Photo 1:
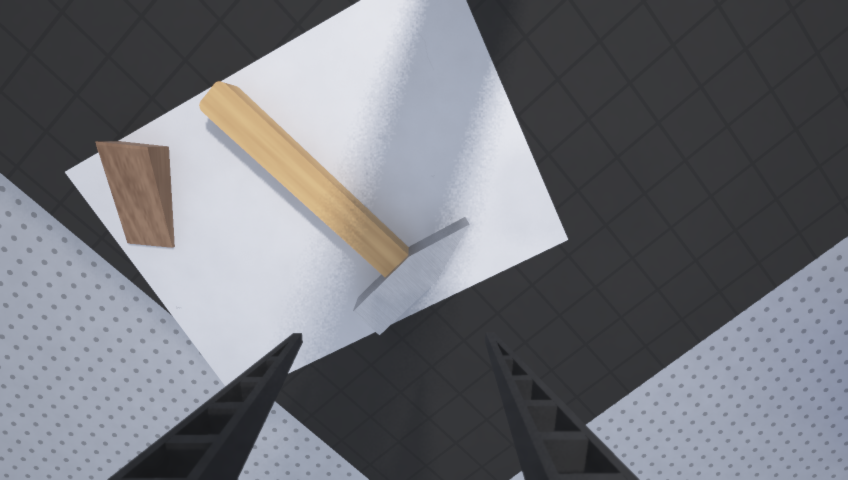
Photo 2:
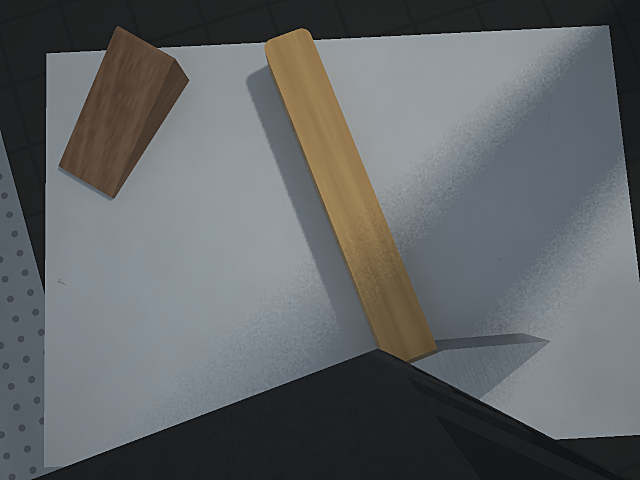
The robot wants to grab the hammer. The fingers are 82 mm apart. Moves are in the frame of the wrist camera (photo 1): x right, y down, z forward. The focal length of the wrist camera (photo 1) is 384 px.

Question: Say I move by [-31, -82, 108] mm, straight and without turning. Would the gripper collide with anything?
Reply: Yes.
